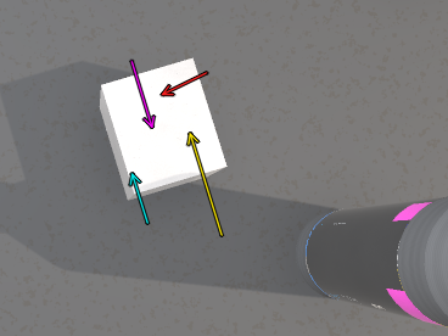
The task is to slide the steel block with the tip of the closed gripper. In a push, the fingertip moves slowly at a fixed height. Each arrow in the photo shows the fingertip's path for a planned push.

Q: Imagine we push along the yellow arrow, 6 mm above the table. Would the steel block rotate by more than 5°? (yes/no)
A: yes
